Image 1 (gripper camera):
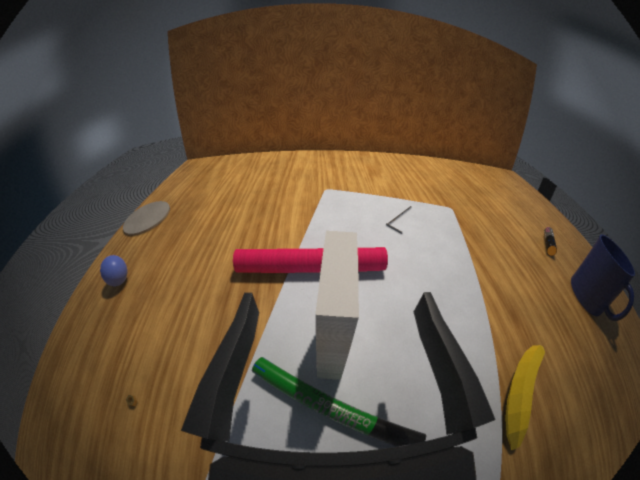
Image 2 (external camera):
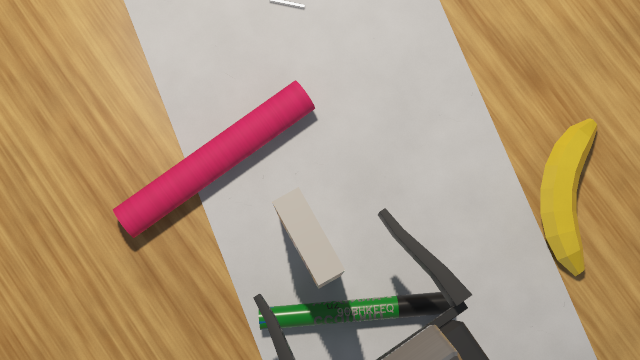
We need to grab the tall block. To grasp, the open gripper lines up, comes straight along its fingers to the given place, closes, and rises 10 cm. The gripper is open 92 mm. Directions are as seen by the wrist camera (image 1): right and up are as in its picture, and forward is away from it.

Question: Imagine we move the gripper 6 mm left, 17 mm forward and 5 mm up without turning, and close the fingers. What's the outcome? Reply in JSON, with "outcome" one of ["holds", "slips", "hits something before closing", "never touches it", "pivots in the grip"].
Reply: {"outcome": "holds"}

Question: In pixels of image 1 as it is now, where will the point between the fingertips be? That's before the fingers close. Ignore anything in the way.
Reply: [327, 290]

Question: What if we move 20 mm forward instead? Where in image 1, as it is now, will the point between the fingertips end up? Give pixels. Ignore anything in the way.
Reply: [336, 296]

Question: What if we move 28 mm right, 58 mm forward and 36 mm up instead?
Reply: [369, 238]

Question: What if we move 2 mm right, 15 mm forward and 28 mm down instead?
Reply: [339, 341]
